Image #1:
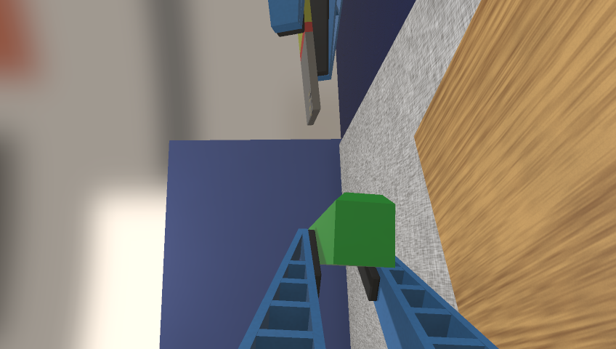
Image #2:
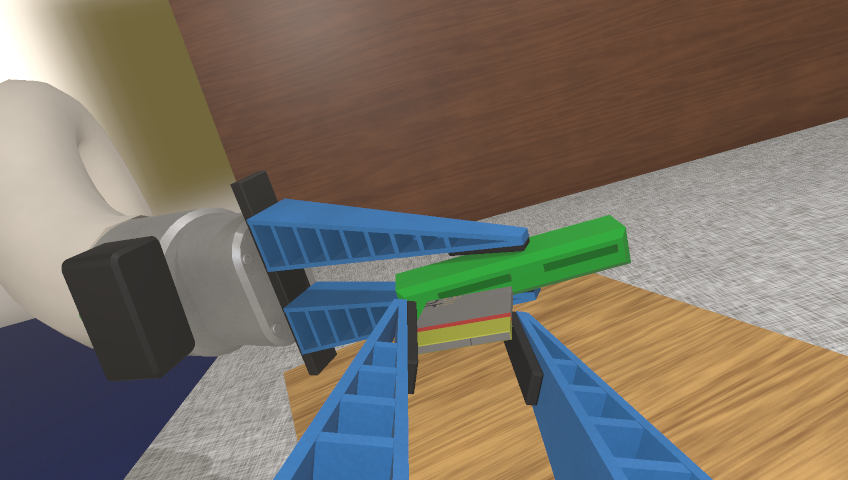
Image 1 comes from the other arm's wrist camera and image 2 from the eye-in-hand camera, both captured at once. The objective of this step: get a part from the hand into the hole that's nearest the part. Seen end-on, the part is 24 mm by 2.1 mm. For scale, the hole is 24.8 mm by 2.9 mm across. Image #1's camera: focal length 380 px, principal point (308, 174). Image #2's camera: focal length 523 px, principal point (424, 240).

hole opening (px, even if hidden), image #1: (341, 207)
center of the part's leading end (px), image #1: (313, 118)
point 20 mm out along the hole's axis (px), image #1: (343, 141)
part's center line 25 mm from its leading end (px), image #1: (304, 34)
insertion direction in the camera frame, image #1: [-0.06, 0.97, -0.23]
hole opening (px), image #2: (474, 287)
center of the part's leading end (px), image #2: (469, 297)
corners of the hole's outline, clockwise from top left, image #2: (437, 293), (510, 273), (512, 281), (439, 300)
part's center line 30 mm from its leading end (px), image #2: (457, 340)
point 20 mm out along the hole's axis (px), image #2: (484, 315)
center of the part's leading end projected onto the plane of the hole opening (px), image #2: (459, 263)
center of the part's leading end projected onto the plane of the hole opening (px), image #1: (308, 203)

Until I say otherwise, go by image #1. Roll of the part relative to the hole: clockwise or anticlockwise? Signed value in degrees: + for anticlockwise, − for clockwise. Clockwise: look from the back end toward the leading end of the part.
-1

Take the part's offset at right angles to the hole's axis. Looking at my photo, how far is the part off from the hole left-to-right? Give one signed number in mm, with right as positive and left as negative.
-9.3 mm

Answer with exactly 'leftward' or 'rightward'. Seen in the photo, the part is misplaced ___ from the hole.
leftward

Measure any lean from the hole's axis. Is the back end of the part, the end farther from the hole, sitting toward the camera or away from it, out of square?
Toward the camera

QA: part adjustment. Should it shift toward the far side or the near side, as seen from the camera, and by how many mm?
Far side, 4.0 mm

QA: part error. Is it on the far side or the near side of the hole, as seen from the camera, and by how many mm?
Near side, 4.0 mm

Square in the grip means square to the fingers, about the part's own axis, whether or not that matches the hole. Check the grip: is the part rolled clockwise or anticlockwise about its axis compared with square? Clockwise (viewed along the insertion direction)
anticlockwise

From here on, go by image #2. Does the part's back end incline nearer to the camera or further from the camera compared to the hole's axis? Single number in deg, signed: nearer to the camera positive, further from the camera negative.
+10

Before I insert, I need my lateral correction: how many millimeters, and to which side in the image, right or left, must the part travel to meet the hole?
2.4 mm, right

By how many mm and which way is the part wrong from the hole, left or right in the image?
2.4 mm left
